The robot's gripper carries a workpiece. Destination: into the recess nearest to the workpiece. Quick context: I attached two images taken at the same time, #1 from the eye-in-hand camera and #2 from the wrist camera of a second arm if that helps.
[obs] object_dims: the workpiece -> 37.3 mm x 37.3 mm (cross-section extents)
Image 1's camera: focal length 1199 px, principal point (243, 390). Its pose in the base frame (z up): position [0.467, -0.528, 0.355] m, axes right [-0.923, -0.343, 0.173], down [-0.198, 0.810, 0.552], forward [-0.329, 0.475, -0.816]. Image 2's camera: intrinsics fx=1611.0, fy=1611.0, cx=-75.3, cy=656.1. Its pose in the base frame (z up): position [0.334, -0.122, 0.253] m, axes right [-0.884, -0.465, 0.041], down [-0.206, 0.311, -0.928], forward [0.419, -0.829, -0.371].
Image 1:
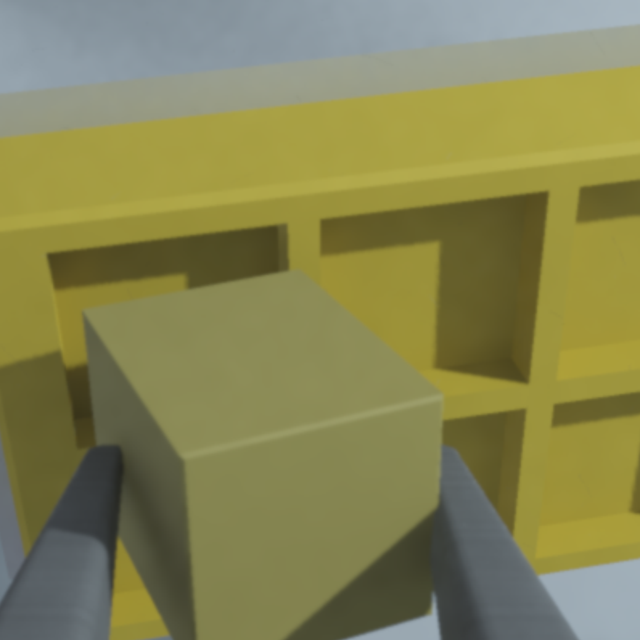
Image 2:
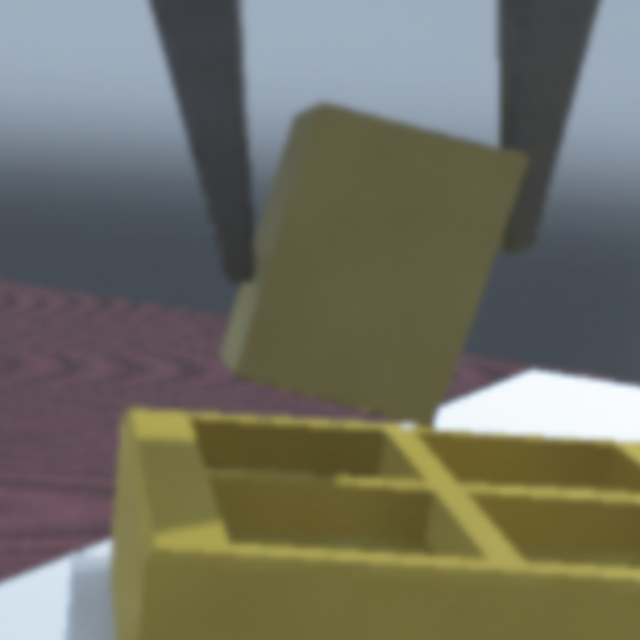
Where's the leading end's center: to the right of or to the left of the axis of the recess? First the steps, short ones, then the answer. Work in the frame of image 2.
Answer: Leading end at (319, 392), recess at (300, 447)
Gap along the axis ≈ 11.7 mm
Pushed straight in, it lands at (312, 451)
Its miss has a component of 11.9 px right
Scale that way ≈ 5.24 px/mm
Offset = 11.9 / 5.24 = 2.3 mm
Answer: Right

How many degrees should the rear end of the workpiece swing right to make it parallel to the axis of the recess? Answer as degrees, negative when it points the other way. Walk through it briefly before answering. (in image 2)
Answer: Leading end at (319, 392)
30 mm back along its center line: (371, 235)
If it were straight, that would be at (341, 232)
The difference has a component of 30.4 px right
At about 5.54 px/mm, that's 30.4 / 5.54 = 5.5 mm
Its rear end leans asin(5.5 / 30) = 11° that way, so its leading end points left
Answer: -11

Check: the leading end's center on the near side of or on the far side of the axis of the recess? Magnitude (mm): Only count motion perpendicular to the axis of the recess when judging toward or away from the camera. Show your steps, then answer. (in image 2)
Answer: Image 2: leading end at (319, 392), recess at (300, 447)
Image 1: leading end at (198, 388), recess at (178, 341)
Let g be the gap along the axis, d the offset away from image 2's camera, and s the offset to the right in image 2
s ≈ 2.3 mm
In image 2 it looks 10.8 mm out along the axis: 0.97 g + 0.23 d = 10.8
In image 1 it looks 8.7 mm out along the axis: 0.53 g - 0.81 d + 0.25 s = 8.7
Solving: g = 11.7 mm, d = -2.4 mm
Answer: 2.4 mm to the near side

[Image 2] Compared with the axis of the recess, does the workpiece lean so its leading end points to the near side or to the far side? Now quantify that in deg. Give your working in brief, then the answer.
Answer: If it were straight, the workpiece would be seen about 78° from end-on
It's seen about 86° from end-on
Its rear end leans 86 - 78 = 8° to the far side, so its leading end points to the near side
Answer: 8 degrees to the near side

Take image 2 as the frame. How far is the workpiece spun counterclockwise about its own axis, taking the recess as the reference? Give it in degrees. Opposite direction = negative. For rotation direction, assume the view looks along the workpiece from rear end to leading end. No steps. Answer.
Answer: -2
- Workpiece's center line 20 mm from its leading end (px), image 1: (241, 443)
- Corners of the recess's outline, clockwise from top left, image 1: (45, 253), (287, 222), (294, 418), (77, 449)
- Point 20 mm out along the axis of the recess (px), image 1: (193, 405)
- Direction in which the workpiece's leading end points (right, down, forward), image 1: [-0.36, -0.43, 0.83]
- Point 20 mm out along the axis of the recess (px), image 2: (313, 345)
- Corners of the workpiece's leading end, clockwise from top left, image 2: (221, 359), (395, 406), (430, 429), (236, 377)
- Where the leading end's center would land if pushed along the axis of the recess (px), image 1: (189, 352)

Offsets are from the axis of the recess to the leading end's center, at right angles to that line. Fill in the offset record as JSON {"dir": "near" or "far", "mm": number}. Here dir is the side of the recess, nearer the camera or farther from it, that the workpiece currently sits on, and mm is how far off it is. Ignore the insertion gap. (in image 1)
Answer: {"dir": "far", "mm": 2.9}

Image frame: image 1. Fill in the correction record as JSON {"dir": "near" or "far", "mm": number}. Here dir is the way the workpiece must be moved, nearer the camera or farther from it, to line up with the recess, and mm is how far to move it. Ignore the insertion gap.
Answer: {"dir": "near", "mm": 2.9}

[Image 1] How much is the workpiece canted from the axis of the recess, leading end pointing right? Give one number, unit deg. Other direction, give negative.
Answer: -12

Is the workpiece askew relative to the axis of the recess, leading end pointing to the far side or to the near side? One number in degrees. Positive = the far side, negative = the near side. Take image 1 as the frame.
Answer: 4

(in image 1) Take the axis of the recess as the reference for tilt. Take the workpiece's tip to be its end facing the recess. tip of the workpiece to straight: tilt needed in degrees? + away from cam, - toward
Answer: -4°
